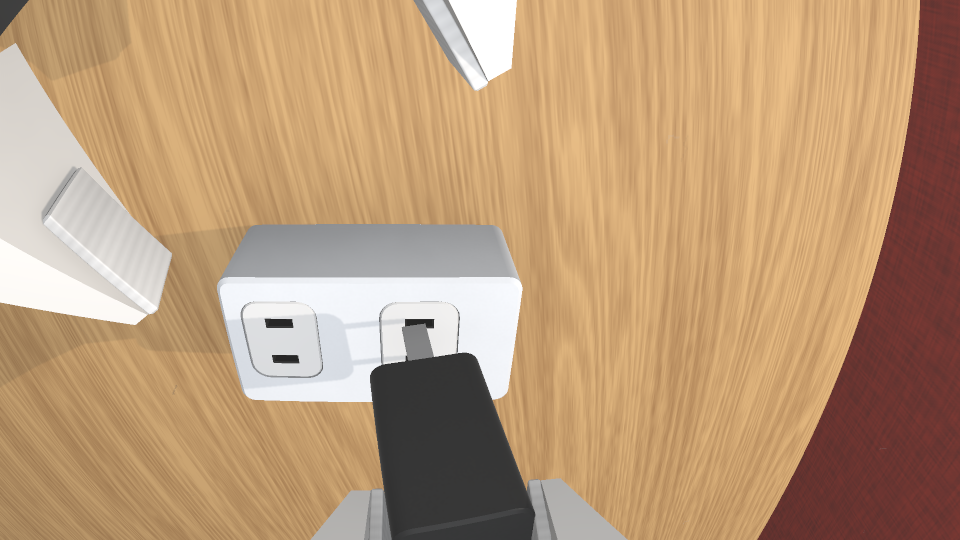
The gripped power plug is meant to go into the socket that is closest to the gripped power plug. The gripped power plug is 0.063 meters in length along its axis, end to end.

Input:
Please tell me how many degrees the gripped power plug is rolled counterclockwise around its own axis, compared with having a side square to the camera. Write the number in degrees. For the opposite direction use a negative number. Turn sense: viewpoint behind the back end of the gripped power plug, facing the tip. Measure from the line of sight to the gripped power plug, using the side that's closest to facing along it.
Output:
-5
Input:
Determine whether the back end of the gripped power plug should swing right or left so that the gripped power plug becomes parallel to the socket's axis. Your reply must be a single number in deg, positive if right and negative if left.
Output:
-7
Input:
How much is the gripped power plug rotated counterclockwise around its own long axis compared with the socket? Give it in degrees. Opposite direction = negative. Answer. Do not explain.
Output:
+5
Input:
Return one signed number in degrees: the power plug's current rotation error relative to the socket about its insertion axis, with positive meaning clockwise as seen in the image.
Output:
-5
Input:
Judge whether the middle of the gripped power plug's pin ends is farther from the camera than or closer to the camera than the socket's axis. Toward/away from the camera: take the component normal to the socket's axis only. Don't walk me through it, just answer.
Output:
closer
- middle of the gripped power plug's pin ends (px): (415, 345)
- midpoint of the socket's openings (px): (419, 342)
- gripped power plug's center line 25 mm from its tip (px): (430, 411)
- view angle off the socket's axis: 38 degrees
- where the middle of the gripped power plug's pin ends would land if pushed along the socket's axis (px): (415, 338)
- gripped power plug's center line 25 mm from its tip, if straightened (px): (418, 411)
